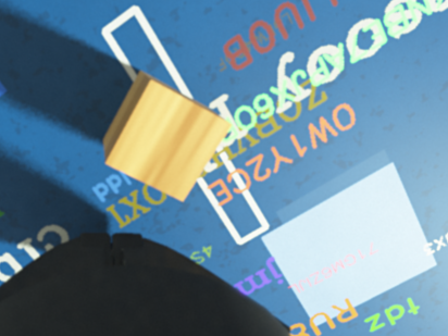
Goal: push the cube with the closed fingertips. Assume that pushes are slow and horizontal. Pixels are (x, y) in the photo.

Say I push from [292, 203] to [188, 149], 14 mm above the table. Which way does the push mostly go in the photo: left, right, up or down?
left

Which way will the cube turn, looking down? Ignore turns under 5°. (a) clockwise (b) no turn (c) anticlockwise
b
